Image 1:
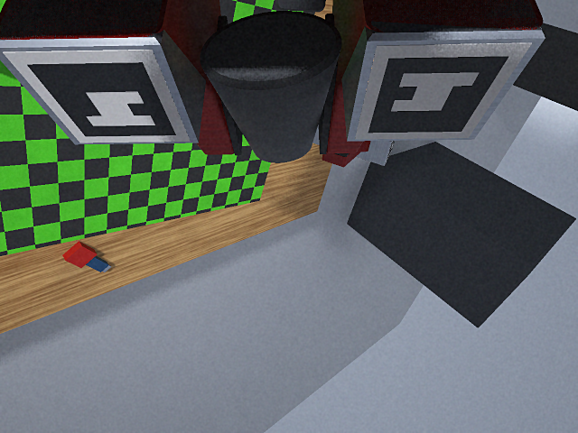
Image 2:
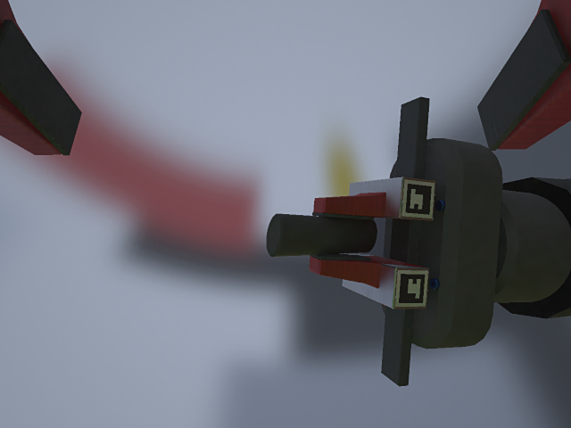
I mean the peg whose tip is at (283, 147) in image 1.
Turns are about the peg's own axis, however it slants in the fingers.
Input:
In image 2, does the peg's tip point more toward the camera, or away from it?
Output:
toward
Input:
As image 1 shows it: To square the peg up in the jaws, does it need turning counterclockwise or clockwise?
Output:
clockwise
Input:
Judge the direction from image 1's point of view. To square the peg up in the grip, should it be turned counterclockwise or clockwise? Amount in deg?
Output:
8° clockwise
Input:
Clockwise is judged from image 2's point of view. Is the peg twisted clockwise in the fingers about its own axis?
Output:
yes
